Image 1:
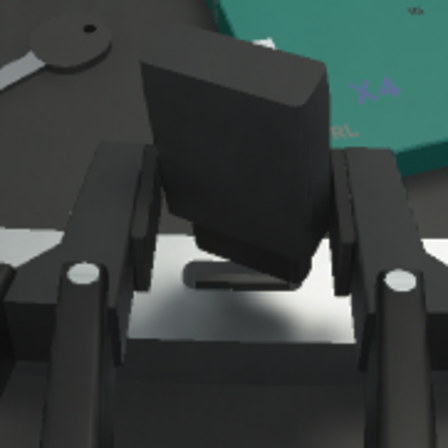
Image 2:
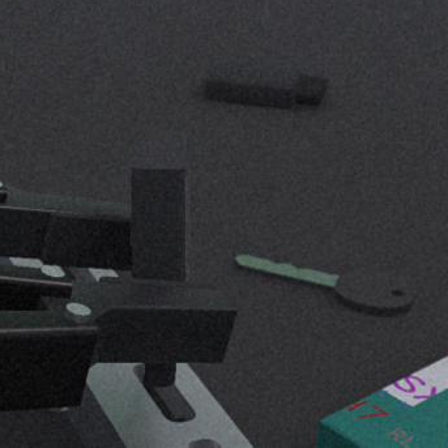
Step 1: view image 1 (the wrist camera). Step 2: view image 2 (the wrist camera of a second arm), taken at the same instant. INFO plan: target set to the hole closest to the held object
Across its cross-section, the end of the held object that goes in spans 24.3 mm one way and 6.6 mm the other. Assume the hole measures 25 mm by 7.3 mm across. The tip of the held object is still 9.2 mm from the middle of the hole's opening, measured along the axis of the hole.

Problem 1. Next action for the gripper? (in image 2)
Tilt the held object's back end 4.7° nearer to the camera, pivoting on its lower end. Turn it 25.7° anticlockwise, as seen from its back end. Shift the held object 2 mm further from the camera. Then slide it straight in.
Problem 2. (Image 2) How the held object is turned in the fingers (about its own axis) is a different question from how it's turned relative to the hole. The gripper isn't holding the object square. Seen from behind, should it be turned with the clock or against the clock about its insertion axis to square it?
It should be turned against the clock.
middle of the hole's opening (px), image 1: (243, 276)
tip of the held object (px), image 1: (252, 254)
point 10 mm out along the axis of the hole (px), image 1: (243, 246)
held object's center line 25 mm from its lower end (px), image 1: (243, 169)
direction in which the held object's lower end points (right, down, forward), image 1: [0.06, 0.73, 0.68]
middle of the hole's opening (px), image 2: (163, 391)
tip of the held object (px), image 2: (162, 361)
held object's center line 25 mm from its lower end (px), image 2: (161, 258)
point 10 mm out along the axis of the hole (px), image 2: (164, 353)
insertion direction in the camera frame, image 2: [0.00, 0.95, 0.32]
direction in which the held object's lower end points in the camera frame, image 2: [0.03, 0.97, 0.24]
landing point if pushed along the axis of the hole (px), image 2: (161, 396)
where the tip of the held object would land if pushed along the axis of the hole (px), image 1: (251, 281)
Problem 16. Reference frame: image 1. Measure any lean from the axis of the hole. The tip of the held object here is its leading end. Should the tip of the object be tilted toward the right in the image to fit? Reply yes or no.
no
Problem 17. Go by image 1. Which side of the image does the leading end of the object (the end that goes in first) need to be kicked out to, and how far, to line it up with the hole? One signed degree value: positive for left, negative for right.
5.1°
